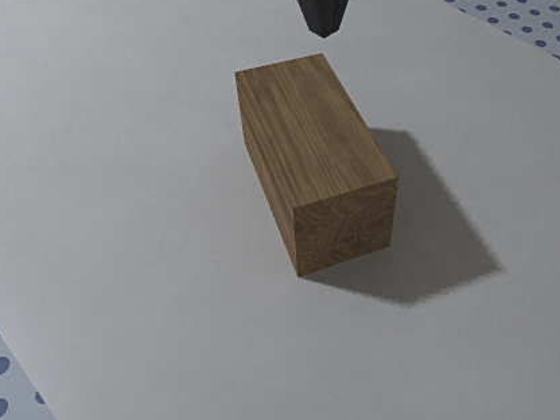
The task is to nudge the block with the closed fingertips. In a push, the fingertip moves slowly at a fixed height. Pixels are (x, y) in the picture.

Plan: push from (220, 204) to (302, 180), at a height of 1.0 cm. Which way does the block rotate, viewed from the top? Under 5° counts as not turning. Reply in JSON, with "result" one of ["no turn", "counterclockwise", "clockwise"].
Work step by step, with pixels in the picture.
In the picture, it goes mostly right.
The center of mass is at (310, 157). Projected to the push's height, it's at (311, 178).
The push's line passes through the center of mass.
Pushing right, through the center of mass, slides it with almost no turn.
Answer: {"result": "no turn"}
